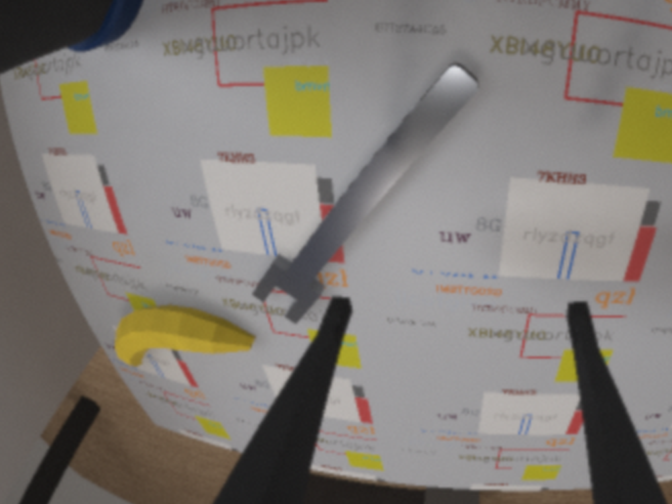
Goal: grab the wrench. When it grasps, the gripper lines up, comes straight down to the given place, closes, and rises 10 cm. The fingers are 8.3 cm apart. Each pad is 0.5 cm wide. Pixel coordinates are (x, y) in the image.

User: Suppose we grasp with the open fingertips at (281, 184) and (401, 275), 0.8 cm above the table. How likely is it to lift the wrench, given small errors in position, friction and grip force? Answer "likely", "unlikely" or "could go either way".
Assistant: could go either way
